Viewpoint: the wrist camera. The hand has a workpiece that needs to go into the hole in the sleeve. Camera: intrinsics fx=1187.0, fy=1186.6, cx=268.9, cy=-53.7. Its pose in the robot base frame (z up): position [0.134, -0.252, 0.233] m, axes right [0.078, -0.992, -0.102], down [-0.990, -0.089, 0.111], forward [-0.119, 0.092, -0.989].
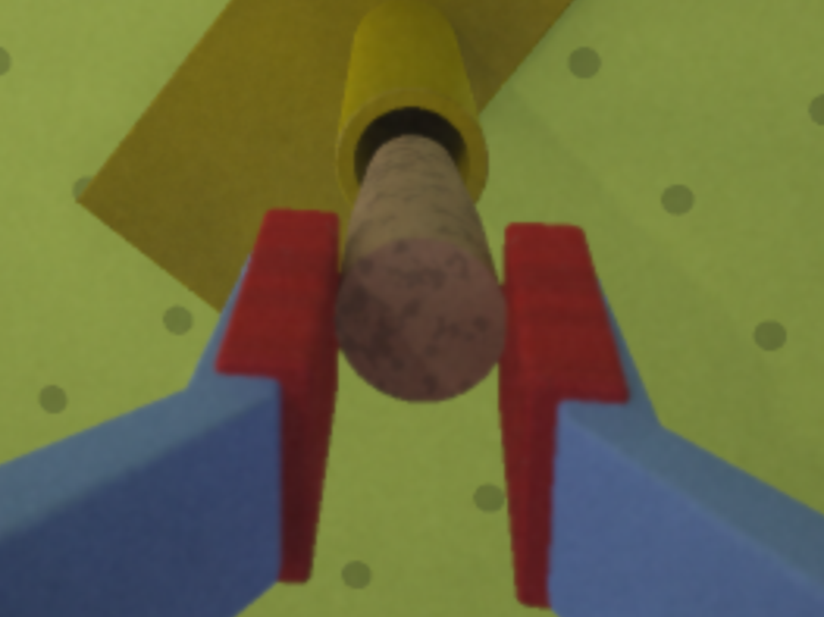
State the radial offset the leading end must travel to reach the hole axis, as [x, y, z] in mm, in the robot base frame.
[0.0, 0.0, 0.0]

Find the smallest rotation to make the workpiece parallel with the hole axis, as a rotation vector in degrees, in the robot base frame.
[0, 0, 0]

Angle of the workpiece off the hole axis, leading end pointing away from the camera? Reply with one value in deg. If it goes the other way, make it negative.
0

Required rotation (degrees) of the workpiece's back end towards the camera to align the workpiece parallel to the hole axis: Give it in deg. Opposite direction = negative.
0

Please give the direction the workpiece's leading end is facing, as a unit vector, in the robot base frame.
[0.00, 0.00, -1.00]

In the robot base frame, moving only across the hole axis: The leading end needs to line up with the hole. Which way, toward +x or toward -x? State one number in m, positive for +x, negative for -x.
0.0000

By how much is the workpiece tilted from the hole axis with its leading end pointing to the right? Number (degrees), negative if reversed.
0
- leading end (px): [412, 179]
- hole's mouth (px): [411, 163]
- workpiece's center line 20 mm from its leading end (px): [415, 235]
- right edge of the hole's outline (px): [469, 161]
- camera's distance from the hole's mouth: 16.1 cm
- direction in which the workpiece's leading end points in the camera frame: [0.10, -0.11, 0.99]
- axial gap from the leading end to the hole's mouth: 0.0071 m
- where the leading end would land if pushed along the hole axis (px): [411, 163]
